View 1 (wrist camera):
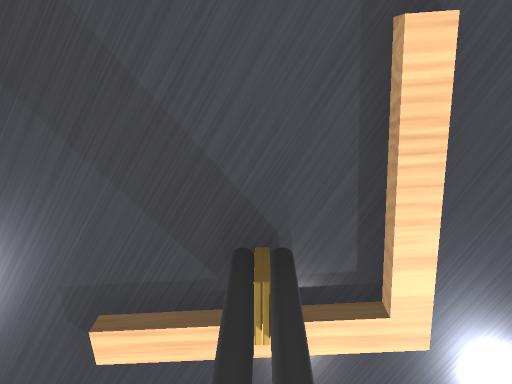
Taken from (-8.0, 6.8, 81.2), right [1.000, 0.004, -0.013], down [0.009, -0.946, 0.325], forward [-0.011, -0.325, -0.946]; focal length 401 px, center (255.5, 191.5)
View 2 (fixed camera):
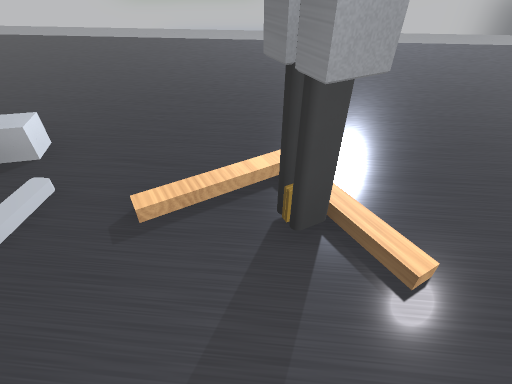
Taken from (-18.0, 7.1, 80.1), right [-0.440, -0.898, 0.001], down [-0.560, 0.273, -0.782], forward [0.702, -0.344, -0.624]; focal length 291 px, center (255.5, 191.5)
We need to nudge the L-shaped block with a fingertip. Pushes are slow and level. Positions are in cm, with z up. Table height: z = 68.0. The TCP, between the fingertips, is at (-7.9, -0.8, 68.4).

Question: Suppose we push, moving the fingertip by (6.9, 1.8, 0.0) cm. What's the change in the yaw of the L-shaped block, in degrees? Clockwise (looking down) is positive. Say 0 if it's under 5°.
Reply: 0

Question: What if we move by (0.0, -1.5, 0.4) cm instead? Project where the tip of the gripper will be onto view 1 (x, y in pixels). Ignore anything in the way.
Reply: (261, 318)
